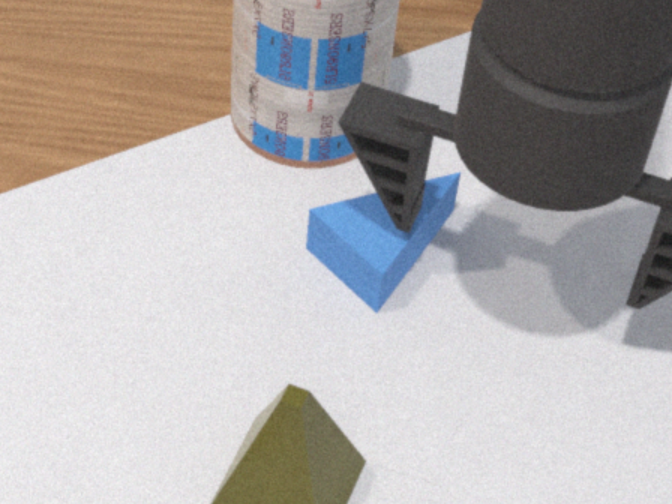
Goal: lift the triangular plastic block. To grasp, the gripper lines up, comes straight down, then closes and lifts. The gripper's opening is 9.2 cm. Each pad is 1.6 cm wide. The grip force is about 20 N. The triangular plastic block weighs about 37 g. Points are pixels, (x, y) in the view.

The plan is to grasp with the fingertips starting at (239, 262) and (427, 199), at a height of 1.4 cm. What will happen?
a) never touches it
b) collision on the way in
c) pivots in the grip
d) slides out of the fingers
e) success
b
